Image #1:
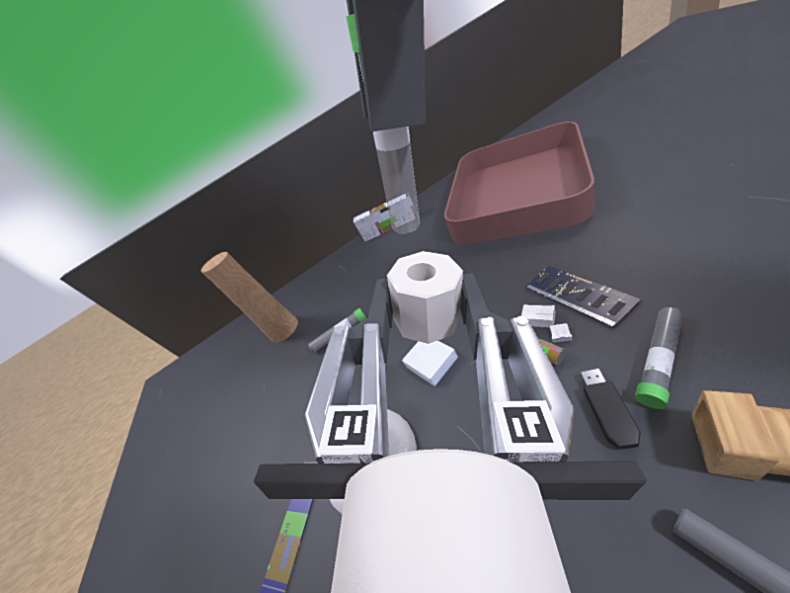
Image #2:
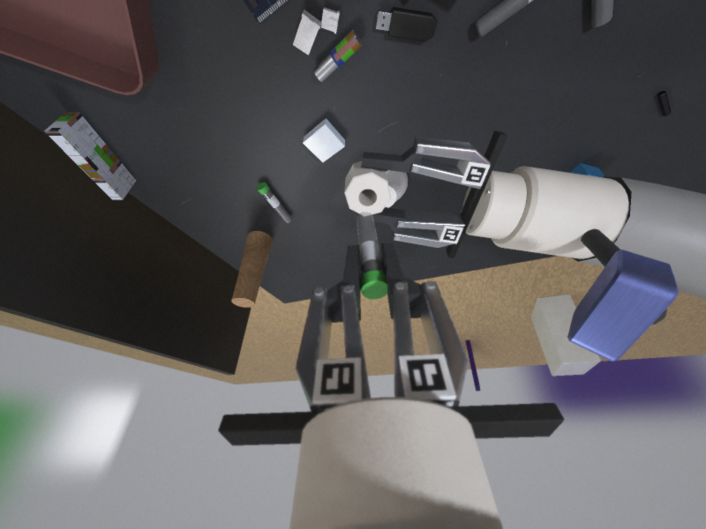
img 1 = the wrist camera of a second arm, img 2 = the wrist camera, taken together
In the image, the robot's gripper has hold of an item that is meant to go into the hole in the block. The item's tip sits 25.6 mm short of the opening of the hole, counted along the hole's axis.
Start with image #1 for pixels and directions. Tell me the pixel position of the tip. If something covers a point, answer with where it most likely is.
[406, 226]
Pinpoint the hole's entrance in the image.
[421, 271]
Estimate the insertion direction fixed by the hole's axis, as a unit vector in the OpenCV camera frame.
[0.10, 0.74, 0.66]
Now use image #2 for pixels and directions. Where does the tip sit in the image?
[364, 218]
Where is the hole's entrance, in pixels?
[367, 197]
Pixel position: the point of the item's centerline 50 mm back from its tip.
[370, 260]
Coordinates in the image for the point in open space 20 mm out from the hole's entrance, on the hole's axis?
[368, 208]
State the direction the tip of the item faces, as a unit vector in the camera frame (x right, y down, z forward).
[-0.05, -0.67, 0.74]
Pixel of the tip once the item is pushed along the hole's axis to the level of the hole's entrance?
[363, 204]
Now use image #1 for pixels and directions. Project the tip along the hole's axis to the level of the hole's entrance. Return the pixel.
[409, 269]
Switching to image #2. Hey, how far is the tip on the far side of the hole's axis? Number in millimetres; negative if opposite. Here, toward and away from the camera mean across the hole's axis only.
5.4
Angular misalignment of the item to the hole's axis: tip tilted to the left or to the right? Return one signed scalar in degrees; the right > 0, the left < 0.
-2.4
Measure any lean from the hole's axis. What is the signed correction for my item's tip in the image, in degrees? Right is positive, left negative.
2.4°
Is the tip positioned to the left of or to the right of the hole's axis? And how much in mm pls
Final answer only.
left, 3.6 mm
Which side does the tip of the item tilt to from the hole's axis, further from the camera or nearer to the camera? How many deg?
nearer, 4.1°
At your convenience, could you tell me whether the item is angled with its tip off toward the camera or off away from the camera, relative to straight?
Toward
